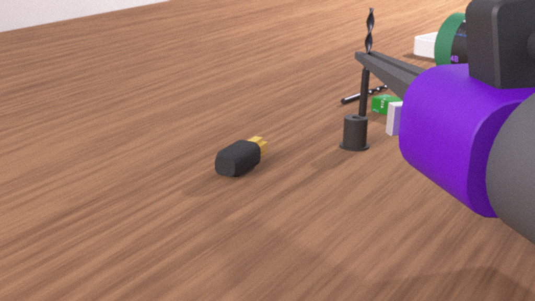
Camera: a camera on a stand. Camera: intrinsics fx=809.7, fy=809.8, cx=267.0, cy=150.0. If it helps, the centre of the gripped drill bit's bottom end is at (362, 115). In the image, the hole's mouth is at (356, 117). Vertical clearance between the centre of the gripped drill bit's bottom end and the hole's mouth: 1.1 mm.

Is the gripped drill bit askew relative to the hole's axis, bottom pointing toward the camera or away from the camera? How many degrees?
away, 2°

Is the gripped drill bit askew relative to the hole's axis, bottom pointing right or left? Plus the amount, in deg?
left, 1°
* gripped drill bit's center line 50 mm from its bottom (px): (369, 36)
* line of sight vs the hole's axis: 74°
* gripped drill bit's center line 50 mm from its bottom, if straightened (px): (367, 35)
